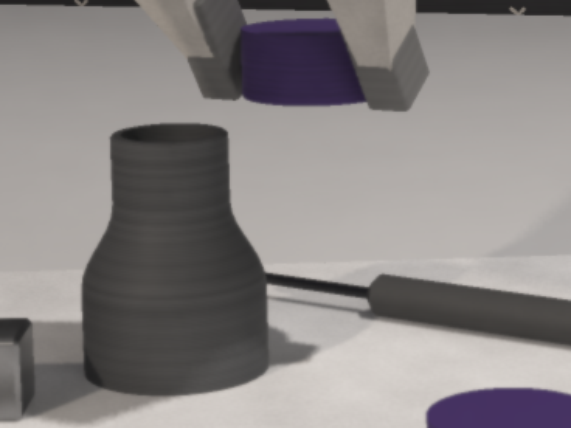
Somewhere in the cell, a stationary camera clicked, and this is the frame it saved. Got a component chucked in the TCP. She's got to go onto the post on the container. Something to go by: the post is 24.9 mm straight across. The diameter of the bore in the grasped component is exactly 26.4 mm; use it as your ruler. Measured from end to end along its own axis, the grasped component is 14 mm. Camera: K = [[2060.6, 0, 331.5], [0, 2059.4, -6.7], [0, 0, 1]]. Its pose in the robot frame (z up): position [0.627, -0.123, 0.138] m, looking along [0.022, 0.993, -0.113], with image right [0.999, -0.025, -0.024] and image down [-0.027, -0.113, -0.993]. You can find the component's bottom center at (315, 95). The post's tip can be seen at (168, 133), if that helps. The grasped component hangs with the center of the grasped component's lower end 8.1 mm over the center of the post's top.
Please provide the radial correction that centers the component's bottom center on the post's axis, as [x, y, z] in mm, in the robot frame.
[-30.9, 6.0, 0.0]

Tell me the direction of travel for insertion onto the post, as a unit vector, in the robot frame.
[0.00, 0.00, -1.00]

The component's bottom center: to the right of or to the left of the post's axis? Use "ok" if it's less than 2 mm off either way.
Right

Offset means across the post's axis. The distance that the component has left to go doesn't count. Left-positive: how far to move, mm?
30.7 mm

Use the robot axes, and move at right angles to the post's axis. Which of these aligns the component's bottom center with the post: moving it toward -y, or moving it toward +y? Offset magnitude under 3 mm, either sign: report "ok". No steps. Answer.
+y

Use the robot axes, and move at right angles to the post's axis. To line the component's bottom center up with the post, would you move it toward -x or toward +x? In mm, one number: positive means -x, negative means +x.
30.9

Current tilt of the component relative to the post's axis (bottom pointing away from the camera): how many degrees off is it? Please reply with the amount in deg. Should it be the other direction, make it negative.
-1

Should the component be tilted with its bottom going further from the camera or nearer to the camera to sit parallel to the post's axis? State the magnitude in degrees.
Further, 1 degree

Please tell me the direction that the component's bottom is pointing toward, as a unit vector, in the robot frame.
[-0.01, -0.01, -1.00]

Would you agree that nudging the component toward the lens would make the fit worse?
Yes

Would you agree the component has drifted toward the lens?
Yes

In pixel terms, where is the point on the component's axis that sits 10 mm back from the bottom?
(314, 47)

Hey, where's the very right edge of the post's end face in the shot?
(225, 131)

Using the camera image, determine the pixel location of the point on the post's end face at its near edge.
(167, 143)

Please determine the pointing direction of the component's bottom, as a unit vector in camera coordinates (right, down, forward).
[0.02, 0.99, 0.10]

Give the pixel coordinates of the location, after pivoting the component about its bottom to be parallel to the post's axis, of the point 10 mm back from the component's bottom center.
(314, 47)

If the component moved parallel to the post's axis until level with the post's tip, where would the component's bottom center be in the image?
(316, 134)
